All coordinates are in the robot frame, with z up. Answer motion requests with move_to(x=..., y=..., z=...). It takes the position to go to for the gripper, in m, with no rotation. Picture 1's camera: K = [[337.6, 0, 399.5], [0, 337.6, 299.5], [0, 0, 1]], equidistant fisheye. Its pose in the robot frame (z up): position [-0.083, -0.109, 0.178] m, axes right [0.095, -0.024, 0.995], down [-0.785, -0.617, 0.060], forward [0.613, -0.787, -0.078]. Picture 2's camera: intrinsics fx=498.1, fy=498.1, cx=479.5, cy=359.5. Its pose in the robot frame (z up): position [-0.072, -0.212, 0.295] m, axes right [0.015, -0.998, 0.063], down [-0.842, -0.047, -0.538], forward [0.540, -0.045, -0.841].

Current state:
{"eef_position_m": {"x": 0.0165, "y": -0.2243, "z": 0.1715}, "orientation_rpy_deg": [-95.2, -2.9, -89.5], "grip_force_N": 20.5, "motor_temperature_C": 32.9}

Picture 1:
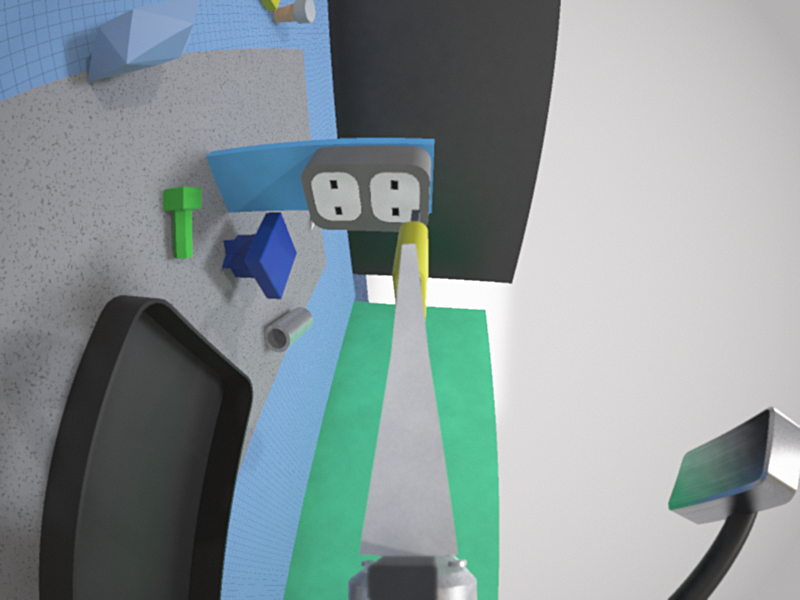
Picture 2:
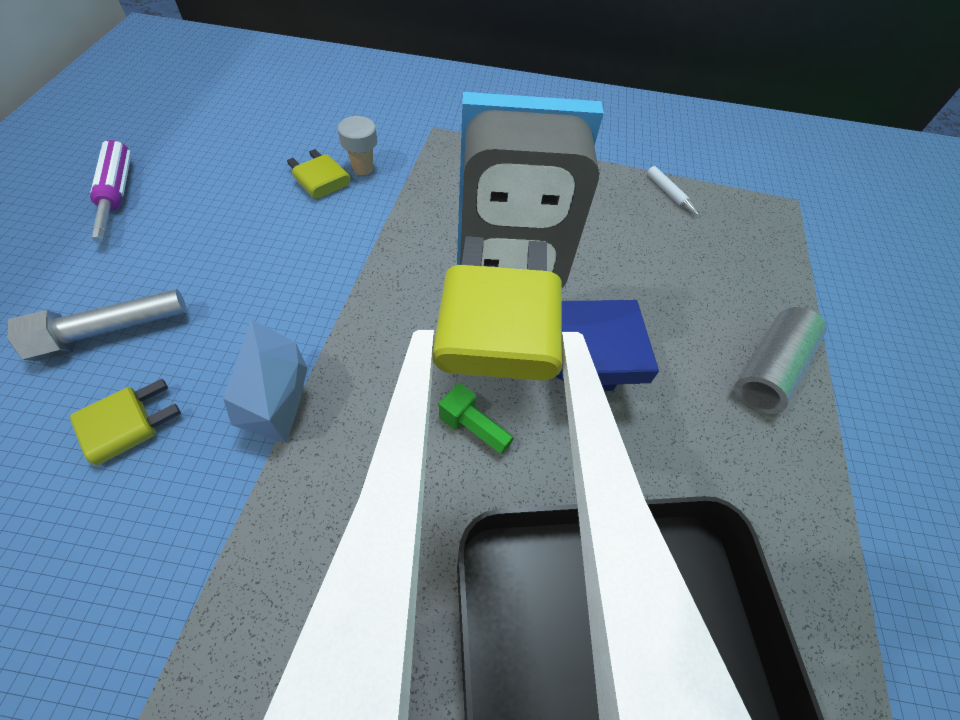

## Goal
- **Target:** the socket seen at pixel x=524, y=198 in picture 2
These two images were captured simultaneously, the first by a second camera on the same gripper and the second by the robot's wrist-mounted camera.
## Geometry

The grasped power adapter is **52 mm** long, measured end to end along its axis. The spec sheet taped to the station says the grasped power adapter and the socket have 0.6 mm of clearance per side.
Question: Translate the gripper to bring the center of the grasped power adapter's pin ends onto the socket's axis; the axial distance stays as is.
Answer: move_to(x=0.0166, y=-0.2350, z=0.1546)

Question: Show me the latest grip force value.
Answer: 20.5 N
